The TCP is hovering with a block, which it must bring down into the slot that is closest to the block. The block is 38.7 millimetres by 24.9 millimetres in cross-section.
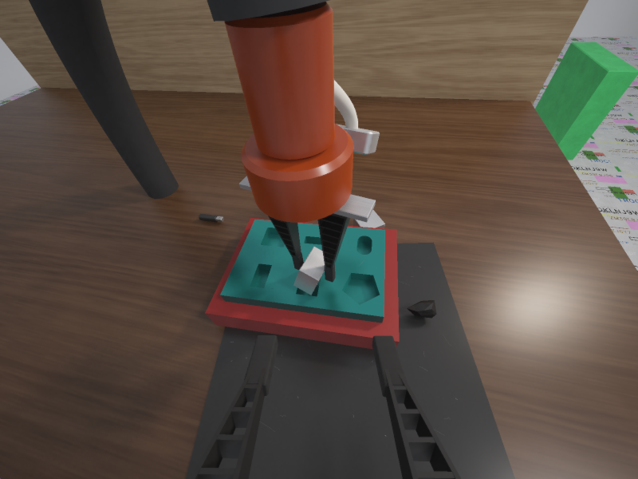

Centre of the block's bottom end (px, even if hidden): (309, 278)
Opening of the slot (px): (309, 281)
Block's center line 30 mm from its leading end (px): (314, 266)
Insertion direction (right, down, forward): [0.07, 0.65, 0.76]
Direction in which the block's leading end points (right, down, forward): [-0.24, 0.58, 0.78]
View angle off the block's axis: 30°
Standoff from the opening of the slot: 6 mm
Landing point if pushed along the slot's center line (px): (309, 281)
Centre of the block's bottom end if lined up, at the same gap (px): (309, 278)
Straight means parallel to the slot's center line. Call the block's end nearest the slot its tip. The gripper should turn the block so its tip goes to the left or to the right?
So the tip goes to the right.
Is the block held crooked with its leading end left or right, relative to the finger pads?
Left
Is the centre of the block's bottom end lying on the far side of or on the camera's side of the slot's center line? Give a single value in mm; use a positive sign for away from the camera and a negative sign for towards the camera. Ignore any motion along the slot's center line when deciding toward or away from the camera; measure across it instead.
0
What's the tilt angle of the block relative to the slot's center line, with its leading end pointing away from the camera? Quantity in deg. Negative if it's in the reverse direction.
7
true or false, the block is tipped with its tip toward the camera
false
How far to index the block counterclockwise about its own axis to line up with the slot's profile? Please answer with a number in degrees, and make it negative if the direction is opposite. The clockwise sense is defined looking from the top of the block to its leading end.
15
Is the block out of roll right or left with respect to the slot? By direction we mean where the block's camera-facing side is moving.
Left
